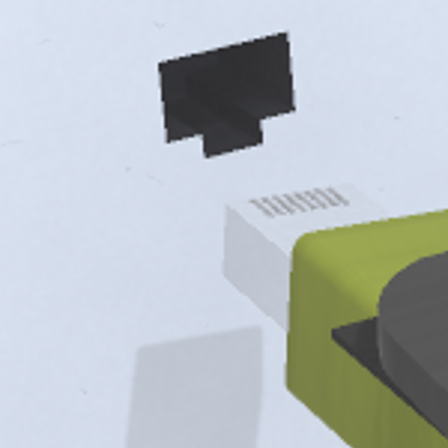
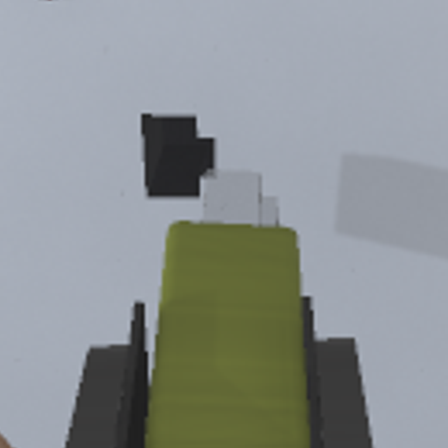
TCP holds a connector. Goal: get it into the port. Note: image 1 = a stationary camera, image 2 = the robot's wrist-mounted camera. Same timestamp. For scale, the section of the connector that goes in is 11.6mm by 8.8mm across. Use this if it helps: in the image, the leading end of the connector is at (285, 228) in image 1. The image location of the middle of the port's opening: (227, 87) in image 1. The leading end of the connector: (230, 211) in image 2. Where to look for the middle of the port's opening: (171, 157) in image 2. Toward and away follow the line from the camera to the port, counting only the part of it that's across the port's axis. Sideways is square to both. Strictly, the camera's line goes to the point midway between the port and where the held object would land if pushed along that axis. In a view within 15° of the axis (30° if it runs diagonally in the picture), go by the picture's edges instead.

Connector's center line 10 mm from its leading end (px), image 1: (341, 275)
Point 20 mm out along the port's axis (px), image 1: (337, 153)
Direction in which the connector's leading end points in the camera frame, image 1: [-0.51, -0.42, 0.75]
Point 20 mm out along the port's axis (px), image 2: (145, 239)
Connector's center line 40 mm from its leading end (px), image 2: (226, 432)
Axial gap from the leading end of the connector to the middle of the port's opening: 11.4 mm
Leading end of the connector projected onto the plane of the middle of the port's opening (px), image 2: (239, 166)
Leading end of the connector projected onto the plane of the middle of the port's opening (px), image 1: (225, 188)
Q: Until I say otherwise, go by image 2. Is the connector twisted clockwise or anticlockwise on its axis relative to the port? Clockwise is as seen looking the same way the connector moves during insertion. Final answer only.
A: Clockwise
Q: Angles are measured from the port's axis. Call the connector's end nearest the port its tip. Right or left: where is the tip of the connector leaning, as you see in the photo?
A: left
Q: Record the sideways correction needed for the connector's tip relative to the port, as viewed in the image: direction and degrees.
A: Right, 5°
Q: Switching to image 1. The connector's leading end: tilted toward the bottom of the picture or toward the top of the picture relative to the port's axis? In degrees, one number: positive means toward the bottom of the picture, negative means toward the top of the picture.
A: -4
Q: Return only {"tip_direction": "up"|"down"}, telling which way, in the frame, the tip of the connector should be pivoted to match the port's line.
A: {"tip_direction": "down"}
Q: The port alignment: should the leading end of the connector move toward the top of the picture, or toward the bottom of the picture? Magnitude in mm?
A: Up, 7.4 mm
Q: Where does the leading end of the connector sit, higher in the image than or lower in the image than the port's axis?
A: Lower
